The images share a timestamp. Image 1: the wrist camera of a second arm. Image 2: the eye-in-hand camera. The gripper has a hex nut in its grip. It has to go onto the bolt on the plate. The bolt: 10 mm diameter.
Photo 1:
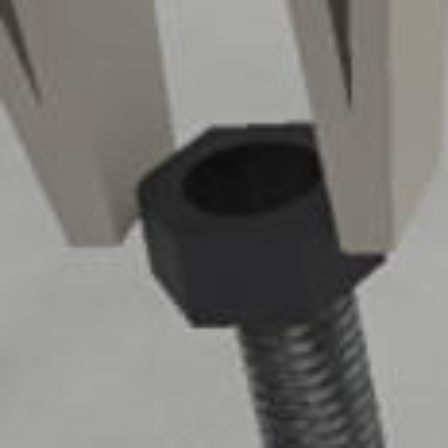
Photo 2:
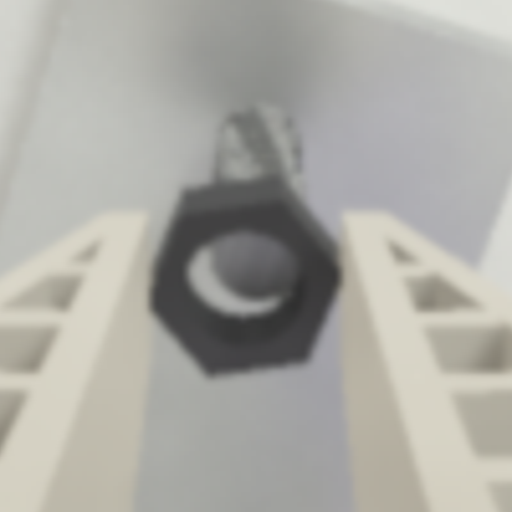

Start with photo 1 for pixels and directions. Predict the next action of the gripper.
Move the hex nut 1.3 mm to the right and 0.6 mm nearer to the camera. Then slide it straight on.
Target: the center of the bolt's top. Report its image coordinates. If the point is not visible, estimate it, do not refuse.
(289, 278)
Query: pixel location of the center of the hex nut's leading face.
(269, 269)
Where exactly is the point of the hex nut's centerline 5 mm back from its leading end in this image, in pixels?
(259, 216)
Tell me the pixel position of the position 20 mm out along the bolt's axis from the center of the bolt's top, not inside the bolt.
(244, 57)
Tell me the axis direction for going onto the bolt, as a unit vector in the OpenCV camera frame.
[0.06, 0.84, 0.54]
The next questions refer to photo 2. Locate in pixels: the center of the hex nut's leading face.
(243, 260)
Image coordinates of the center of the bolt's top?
(259, 257)
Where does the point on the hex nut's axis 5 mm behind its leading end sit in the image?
(244, 277)
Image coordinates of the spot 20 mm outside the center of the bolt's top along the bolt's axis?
(260, 333)
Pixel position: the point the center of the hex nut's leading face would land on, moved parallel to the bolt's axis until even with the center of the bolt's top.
(243, 257)
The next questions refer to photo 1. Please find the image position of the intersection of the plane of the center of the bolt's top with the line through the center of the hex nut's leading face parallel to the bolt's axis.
(271, 278)
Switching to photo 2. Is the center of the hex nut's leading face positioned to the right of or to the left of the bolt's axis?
left
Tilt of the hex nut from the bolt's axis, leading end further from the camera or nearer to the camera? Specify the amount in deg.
0.0 degrees
